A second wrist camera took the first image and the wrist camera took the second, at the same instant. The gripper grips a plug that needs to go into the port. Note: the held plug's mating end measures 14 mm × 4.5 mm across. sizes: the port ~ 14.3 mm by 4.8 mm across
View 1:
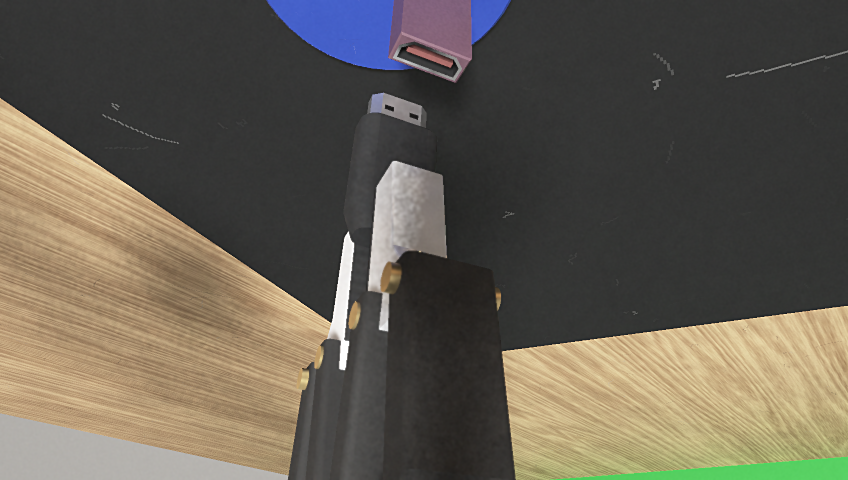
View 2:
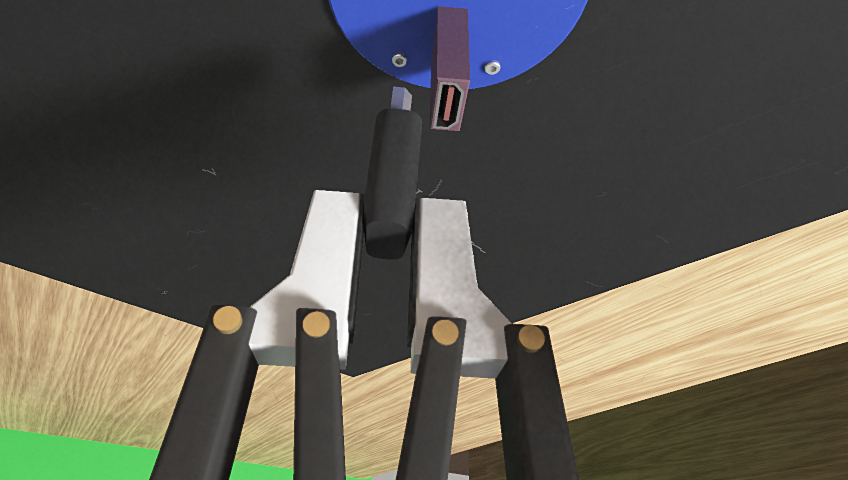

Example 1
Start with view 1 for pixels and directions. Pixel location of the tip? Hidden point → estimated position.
(399, 104)

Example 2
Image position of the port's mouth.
(429, 59)

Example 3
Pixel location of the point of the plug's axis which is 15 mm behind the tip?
(394, 154)

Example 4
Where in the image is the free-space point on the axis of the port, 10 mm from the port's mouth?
(428, 90)

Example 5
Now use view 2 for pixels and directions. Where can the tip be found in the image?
(401, 108)

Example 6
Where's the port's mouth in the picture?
(448, 106)

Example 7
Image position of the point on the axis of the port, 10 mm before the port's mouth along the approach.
(448, 136)

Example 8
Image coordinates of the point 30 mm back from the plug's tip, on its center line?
(389, 209)

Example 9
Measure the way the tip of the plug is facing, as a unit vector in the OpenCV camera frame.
[0.07, -0.84, 0.54]

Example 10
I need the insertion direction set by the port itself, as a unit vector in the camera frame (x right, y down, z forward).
[0.04, -0.84, 0.54]

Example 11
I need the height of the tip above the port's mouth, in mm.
4.4 mm

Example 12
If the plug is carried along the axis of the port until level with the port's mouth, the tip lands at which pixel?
(402, 95)

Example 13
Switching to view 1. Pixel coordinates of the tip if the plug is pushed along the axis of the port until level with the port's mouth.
(400, 91)

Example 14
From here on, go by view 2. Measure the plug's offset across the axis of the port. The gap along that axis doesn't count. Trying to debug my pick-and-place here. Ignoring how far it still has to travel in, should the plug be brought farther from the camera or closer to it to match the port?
Farther

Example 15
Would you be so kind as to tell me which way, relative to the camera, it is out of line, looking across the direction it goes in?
Toward the camera

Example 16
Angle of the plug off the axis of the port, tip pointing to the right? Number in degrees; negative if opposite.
2

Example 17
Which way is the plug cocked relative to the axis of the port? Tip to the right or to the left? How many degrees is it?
right, 2 degrees

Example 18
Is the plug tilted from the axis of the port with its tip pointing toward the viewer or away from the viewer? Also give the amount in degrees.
0 degrees
